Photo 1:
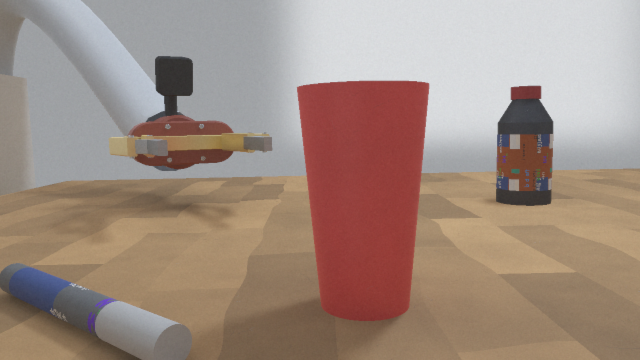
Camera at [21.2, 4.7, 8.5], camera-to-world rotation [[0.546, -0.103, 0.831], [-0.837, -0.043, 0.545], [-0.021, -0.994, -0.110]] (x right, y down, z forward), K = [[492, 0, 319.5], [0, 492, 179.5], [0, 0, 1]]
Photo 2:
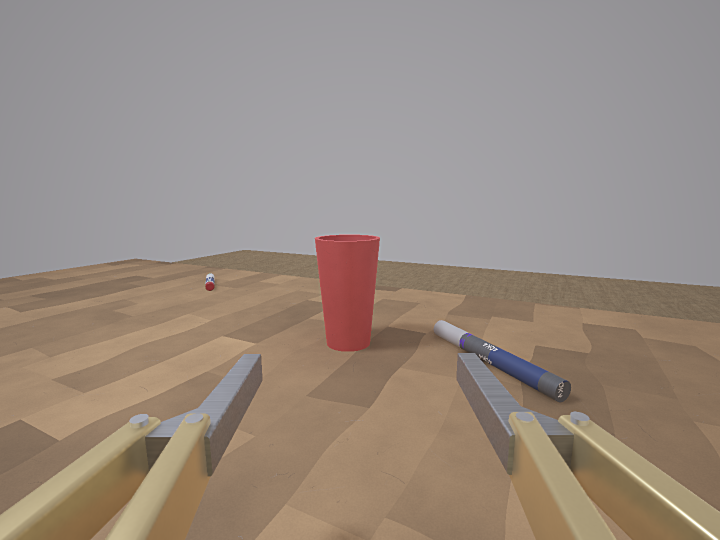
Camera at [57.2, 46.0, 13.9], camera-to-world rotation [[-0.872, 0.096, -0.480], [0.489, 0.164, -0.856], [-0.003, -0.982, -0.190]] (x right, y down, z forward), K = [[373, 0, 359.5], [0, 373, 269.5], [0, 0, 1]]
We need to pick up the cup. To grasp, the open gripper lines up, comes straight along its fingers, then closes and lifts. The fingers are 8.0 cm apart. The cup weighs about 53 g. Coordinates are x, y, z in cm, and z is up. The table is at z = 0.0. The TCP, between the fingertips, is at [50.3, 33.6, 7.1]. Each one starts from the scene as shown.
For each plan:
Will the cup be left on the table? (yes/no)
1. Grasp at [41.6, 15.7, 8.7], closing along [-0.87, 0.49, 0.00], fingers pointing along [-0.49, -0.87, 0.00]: no
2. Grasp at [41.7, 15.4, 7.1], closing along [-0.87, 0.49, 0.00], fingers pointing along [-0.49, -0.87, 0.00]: no
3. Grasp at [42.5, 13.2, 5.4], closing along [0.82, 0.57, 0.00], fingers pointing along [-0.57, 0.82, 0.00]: yes
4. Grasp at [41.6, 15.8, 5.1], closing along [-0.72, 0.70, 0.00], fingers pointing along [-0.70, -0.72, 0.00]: no
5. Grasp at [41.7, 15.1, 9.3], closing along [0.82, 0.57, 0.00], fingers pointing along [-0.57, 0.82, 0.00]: no
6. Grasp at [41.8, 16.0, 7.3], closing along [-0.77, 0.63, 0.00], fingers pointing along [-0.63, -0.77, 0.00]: no
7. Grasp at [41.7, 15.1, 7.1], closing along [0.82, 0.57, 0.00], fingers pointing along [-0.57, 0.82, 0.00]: no
